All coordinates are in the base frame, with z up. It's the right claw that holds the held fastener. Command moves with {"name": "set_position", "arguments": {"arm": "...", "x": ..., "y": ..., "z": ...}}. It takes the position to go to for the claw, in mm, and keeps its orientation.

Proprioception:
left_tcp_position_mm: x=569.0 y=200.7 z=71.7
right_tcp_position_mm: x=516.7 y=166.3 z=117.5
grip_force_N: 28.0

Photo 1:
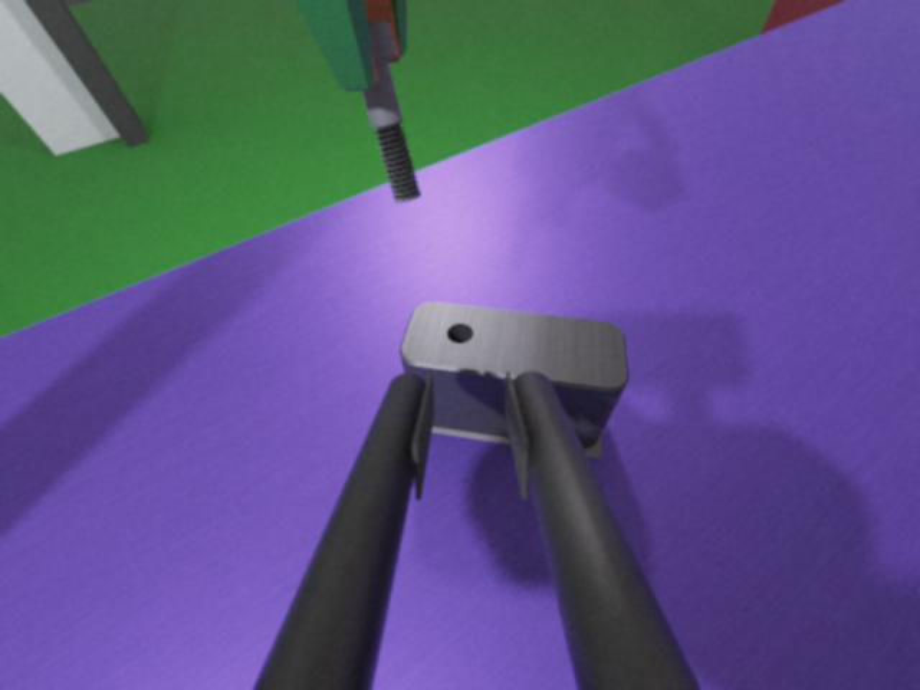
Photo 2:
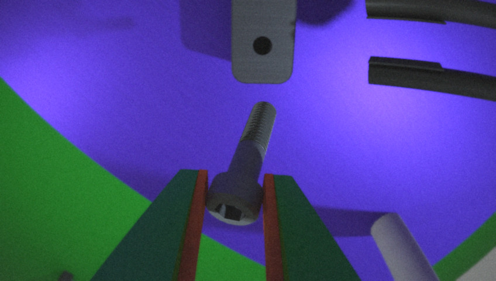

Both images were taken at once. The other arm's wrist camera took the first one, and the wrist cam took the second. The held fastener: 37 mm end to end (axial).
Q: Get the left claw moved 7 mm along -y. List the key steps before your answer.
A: Now at x=569.0 y=200.7 z=71.7
Move by x=0.0 y=-7.0 z=0.0
x: 569.0 + 0.0 = 569.0
y: 200.7 - 7.0 = 193.7
z: 71.7 + 0.0 = 71.7
So: {"name": "set_position", "arguments": {"arm": "left", "x": 569.0, "y": 193.7, "z": 71.7}}
